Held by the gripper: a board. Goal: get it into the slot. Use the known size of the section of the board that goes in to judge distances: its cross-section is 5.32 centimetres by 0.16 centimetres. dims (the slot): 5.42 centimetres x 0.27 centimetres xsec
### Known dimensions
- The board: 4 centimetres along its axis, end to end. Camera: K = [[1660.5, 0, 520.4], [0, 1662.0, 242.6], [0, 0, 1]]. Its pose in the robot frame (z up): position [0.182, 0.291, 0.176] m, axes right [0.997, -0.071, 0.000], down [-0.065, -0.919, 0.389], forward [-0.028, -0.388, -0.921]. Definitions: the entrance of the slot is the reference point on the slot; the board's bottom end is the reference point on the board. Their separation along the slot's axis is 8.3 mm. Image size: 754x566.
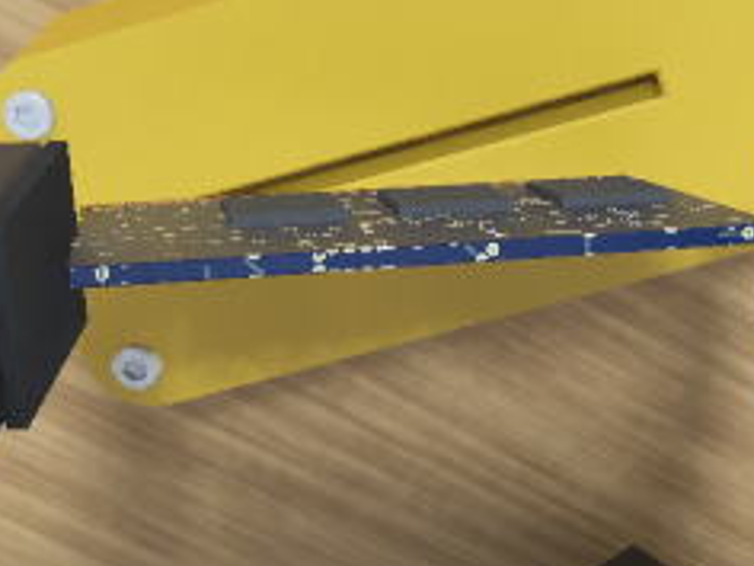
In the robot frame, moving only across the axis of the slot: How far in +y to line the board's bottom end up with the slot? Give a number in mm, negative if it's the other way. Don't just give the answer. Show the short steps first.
Move right ≈ 2.6 mm, along [0.95, -0.30, 0.00]
Move away from the camera ≈ -1.7 mm, along [-0.30, -0.95, 0.00]
y: 2.6 × -0.3 + -1.7 × -0.95 = 0.8 mm
So: 0.8
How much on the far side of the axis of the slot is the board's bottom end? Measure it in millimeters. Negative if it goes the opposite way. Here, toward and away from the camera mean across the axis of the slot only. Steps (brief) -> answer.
Leading end at (364, 196), slot at (400, 157)
Gap along the axis ≈ 8.3 mm
Pushed straight in, it lands at (371, 167)
Its miss has a component of 15.9 px away from the camera
Scale that way ≈ 9.24 px/mm
Offset = 15.9 / 9.24 = 1.7 mm
So: 1.7
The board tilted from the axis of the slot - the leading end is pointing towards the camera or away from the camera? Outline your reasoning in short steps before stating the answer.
Leading end at (364, 196)
30 mm back along its center line: (417, 237)
If it were straight, that would be at (332, 332)
The difference has a component of 101.7 px towards the camera
At about 11.37 px/mm, that's 101.7 / 11.37 = 8.9 mm
Its tail end leans asin(8.9 / 30) = 17° that way, so its leading end points away from the camera
So: Away
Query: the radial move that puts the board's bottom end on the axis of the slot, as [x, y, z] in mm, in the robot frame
[3.0, 0.9, 0.0]
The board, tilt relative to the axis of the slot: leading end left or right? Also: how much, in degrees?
10° left
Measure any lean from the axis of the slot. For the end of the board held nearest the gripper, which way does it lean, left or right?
right
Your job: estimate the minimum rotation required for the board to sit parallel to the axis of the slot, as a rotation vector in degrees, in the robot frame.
[14, -15, 0]
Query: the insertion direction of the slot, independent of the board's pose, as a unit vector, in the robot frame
[0.00, 0.00, -1.00]
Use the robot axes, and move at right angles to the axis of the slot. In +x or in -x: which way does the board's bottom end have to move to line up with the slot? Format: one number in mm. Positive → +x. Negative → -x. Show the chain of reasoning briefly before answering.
Move right ≈ 2.6 mm, along [0.95, -0.30, 0.00]
Move away from the camera ≈ -1.7 mm, along [-0.30, -0.95, 0.00]
x: 2.6 × 0.95 + -1.7 × -0.3 = 3.0 mm
So: 3.0
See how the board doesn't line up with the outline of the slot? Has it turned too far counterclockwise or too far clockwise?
clockwise
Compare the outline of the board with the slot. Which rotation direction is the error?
Clockwise
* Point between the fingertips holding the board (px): (421, 232)
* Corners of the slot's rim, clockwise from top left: (145, 215), (656, 73), (663, 97), (154, 238)
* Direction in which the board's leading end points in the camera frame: [-0.23, -0.13, 0.96]
